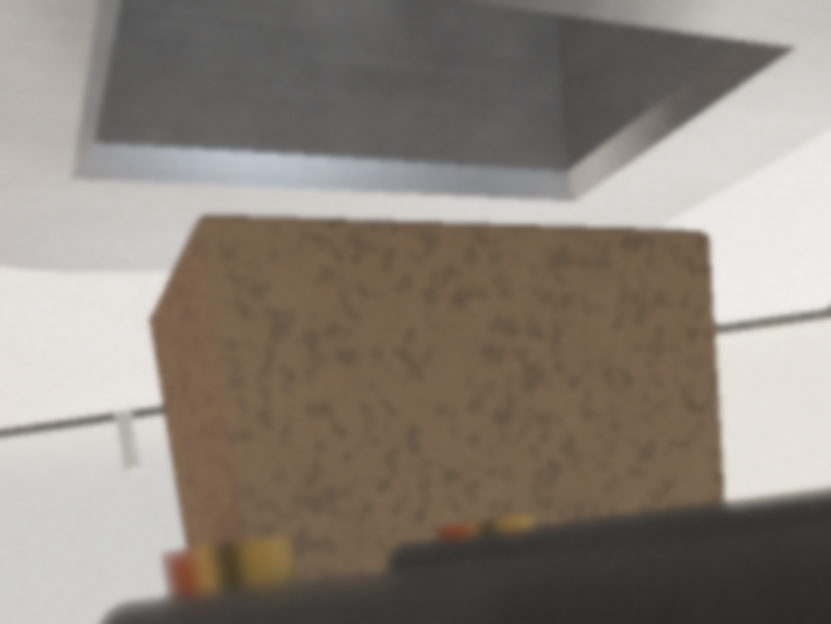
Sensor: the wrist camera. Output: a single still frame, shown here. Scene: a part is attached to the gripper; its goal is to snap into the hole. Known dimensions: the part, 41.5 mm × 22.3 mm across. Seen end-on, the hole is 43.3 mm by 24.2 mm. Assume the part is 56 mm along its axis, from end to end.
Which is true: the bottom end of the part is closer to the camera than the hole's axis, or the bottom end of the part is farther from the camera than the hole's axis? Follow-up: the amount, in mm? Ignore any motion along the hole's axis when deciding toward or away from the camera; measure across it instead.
6.0 mm farther

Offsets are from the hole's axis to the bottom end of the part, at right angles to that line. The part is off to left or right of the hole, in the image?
Left

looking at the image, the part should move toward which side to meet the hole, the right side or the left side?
the right side

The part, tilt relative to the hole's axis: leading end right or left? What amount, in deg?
0°
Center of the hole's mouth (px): (414, 116)
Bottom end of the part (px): (420, 270)
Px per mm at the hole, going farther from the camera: 6.2
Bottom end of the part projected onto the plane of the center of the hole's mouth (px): (407, 152)
